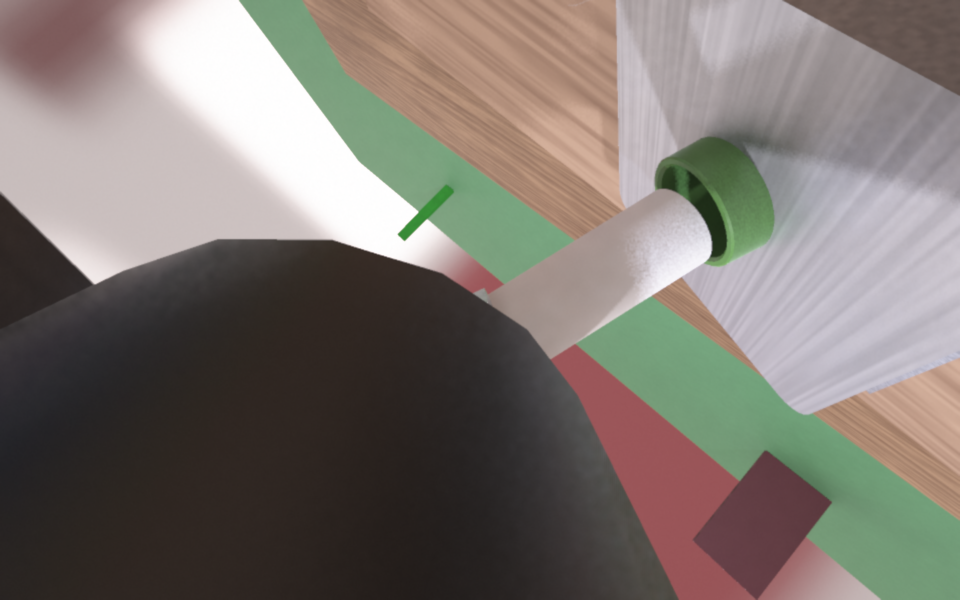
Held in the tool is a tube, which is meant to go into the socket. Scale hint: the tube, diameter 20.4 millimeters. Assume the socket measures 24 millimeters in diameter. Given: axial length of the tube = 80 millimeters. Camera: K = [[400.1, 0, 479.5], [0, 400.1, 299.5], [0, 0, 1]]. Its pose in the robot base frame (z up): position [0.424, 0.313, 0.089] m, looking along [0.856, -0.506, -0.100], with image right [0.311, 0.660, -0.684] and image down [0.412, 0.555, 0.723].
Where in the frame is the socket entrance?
(688, 214)

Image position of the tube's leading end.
(677, 227)

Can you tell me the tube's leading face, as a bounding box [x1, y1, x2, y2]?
[647, 189, 711, 263]

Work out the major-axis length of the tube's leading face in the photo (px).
87 px

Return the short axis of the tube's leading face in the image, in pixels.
47 px

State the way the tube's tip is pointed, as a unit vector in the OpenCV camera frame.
[0.85, -0.53, 0.04]

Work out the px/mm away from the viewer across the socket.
2.0

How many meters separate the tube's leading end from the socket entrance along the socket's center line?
0.0035 m

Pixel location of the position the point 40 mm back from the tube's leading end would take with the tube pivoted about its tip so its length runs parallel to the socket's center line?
(528, 305)

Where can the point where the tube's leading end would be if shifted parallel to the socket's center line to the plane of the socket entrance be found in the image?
(690, 220)

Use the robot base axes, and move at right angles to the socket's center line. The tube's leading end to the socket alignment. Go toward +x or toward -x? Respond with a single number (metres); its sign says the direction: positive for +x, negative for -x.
-0.0013

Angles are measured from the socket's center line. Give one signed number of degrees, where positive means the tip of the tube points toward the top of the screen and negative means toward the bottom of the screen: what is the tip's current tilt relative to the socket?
4.2

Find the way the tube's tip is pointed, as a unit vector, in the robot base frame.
[0.08, 0.25, -0.97]

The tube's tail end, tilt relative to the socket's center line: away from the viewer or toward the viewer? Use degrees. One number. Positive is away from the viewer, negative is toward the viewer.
-7.2

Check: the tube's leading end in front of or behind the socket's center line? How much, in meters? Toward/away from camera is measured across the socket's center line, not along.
Behind, 0.0007 m
